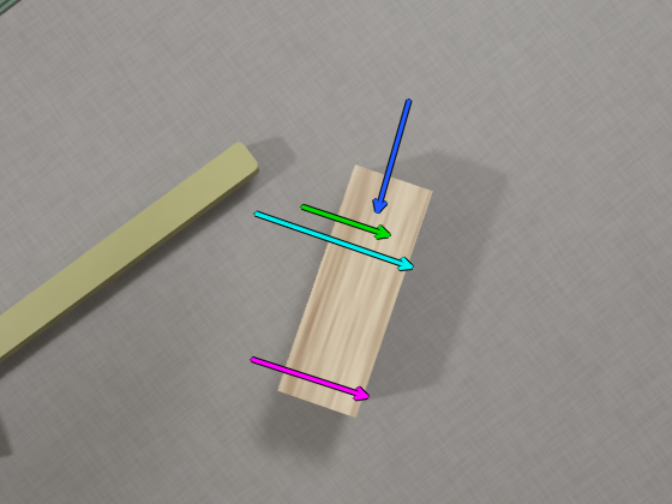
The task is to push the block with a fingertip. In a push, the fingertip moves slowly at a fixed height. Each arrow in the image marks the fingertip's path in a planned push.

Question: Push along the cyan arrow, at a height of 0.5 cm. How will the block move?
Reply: It slides, and turns clockwise by about 45° (seen from above).
